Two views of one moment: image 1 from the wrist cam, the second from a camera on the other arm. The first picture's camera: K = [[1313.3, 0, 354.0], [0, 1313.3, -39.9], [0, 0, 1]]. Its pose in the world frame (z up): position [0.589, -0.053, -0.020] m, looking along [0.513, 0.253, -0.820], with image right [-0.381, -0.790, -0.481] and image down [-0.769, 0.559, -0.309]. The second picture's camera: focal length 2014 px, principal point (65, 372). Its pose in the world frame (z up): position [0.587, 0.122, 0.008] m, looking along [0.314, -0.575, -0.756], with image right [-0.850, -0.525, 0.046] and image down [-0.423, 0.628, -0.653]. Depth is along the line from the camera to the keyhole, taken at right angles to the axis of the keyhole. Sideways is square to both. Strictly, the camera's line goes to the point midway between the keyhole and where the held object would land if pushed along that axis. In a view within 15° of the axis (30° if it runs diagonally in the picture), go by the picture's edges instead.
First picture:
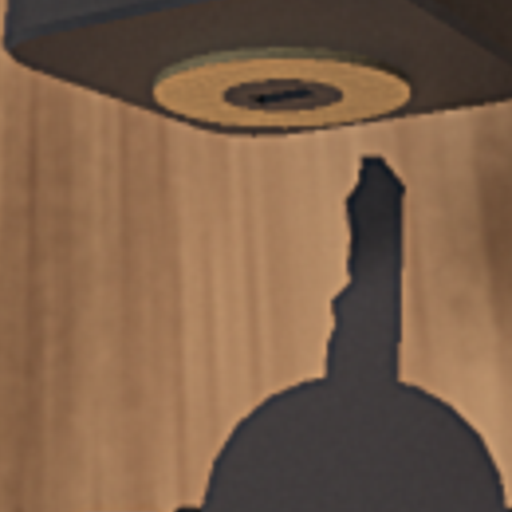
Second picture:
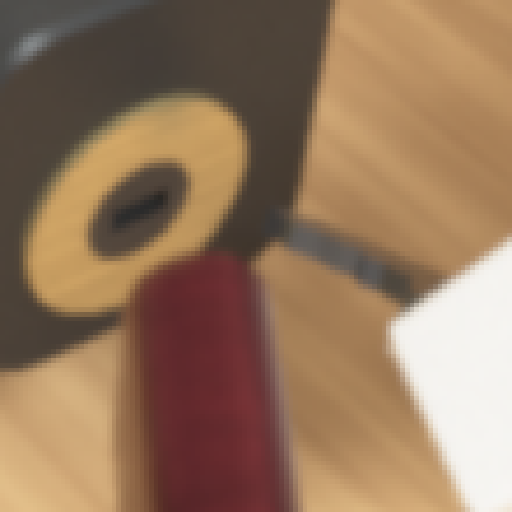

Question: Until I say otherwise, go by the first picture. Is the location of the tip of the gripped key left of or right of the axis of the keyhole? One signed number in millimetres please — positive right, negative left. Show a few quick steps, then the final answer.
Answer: Tip at (371, 163), keyhole at (282, 96)
Gap along the axis ≈ 8.3 mm
Pushed straight in, it lands at (369, 80)
Its miss has a component of 86.8 px right
Scale that way ≈ 9.99 px/mm
Offset = 86.8 / 9.99 = 8.7 mm
So: 8.7

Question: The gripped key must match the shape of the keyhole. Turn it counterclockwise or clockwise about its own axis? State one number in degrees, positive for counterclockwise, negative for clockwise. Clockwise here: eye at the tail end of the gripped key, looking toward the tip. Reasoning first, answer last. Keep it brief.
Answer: Across its tip, its midline runs from (361, 163) to (381, 164)
Matched to the keyhole, that would run from (362, 165) to (380, 161)
So it's rolled about 29° clockwise
So: 29

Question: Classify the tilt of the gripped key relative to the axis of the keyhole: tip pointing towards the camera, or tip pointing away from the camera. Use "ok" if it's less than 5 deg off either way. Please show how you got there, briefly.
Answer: If it were straight, the gripped key would be seen about 78° from end-on
It's seen about 59° from end-on
Its tail end leans 78 - 59 = 19° towards the camera, so its tip points away from the camera
So: Away

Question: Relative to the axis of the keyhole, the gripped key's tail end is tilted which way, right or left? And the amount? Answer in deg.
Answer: Left, 4 deg

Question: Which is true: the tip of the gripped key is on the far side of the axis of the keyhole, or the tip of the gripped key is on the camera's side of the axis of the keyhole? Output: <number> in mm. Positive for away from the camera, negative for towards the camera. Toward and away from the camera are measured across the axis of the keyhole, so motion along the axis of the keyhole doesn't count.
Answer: -5.3

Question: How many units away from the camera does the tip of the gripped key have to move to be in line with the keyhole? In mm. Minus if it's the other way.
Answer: 5.3
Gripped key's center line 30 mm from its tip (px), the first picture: (356, 482)
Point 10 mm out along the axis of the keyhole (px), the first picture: (282, 193)
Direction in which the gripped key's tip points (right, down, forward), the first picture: [0.05, -0.76, 0.64]
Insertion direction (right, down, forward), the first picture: [-0.02, -0.93, 0.36]
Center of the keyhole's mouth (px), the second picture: (138, 210)
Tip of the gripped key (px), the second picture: (271, 221)
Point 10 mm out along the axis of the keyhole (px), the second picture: (198, 273)
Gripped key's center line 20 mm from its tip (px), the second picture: (423, 289)
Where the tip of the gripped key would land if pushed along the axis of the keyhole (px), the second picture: (221, 171)

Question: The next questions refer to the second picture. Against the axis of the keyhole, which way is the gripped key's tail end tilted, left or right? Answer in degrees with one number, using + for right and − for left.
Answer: 15

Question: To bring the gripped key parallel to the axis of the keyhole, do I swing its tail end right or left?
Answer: Left
